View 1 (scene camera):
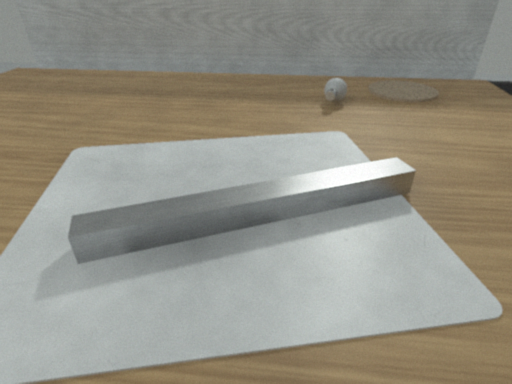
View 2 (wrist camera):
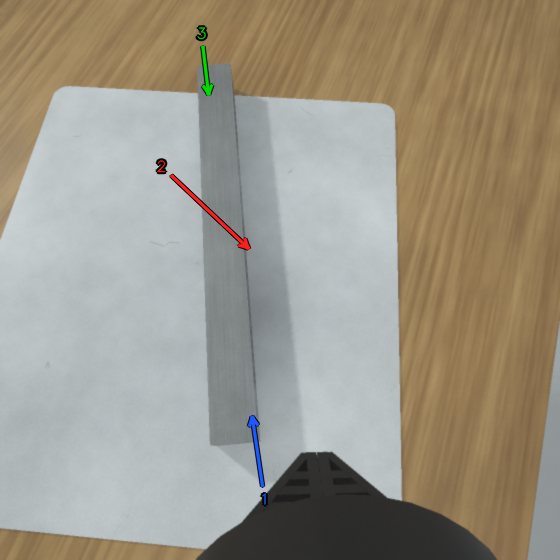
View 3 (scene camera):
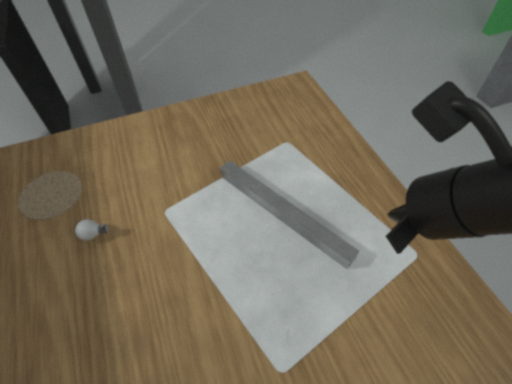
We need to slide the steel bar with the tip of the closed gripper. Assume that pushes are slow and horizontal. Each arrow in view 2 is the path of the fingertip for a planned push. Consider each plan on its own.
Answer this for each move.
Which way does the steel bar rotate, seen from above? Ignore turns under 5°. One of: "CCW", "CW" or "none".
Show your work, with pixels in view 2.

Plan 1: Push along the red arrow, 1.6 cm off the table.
Center of mass: (224, 228)
Path: (171, 176) to (248, 247)
The line of the push goes through the center of mass.
That leaves almost no lever to turn it.
Answer: none

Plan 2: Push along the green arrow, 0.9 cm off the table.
Center of mass: (224, 228)
Path: (202, 46) to (208, 93)
The line of the push goes through the center of mass.
That leaves almost no lever to turn it.
Answer: none
